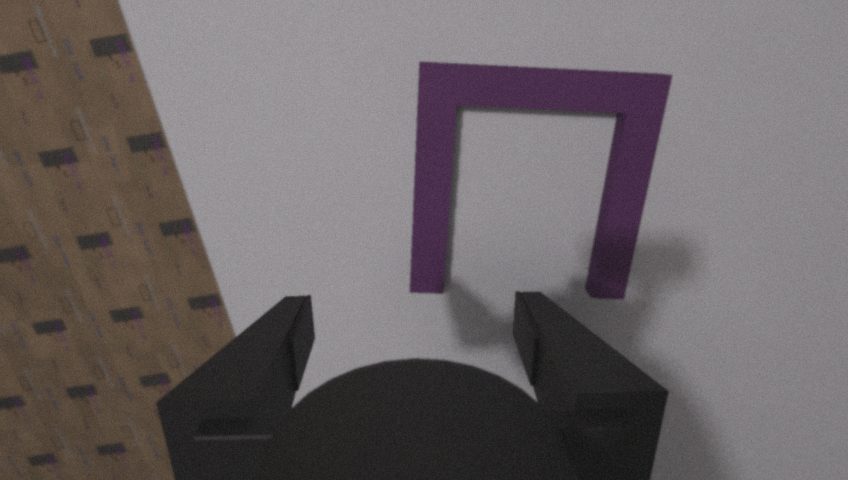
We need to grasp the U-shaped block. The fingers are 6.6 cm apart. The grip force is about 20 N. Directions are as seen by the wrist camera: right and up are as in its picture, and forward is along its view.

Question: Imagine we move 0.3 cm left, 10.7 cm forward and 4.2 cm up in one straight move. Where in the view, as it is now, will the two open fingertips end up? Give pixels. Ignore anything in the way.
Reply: (351, 208) and (473, 206)

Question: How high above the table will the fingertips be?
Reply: 4.5 cm

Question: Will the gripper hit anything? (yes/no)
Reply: no

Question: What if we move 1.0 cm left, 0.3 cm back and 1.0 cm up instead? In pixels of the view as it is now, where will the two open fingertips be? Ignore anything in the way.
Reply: (280, 286) and (484, 282)

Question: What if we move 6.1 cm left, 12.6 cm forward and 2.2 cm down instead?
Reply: (255, 321) and (369, 318)

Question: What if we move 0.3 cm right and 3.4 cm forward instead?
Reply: (338, 303) and (504, 300)

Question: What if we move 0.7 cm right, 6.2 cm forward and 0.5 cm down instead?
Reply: (358, 305) and (504, 303)
